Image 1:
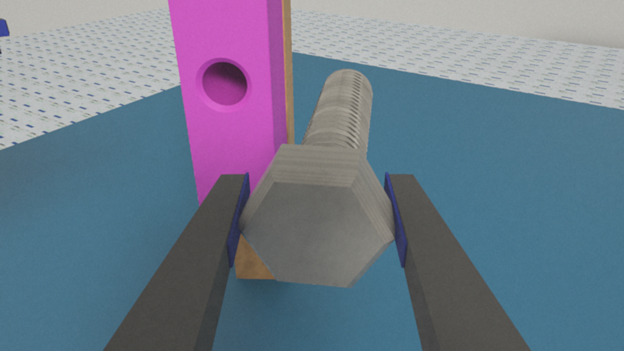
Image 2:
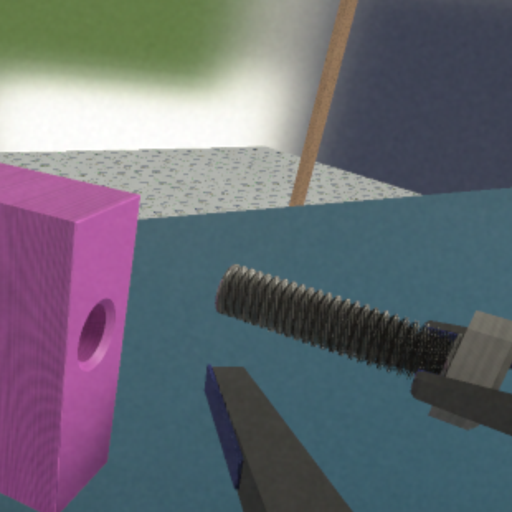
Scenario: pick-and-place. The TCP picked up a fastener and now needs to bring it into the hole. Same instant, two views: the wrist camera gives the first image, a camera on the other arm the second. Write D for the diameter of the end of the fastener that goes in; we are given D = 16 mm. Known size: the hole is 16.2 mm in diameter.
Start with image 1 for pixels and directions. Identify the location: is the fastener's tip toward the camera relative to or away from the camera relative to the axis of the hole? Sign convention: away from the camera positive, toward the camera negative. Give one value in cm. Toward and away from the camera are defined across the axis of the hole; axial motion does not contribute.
-1.77
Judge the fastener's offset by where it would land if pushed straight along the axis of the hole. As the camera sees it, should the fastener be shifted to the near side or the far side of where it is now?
the far side
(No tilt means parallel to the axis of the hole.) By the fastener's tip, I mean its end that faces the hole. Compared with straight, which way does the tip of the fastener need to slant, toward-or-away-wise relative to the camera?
Away from the camera
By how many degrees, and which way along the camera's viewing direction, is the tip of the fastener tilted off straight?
2° toward the camera
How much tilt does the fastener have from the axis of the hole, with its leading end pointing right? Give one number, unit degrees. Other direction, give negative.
6
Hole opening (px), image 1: x=223, y=85
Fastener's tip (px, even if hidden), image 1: x=347, y=92
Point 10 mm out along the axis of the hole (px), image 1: x=217, y=95
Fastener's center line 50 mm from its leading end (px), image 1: x=328, y=171
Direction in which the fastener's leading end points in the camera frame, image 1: [0.14, -0.51, 0.85]
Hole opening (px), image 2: x=97, y=335
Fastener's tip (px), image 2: x=226, y=288
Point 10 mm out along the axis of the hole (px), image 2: x=130, y=346
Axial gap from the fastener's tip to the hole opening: 2.01 cm
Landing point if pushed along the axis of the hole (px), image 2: x=166, y=271
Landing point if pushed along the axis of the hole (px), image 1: x=345, y=73
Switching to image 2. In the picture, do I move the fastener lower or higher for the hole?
Move it lower in the picture.
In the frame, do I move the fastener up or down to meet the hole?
down
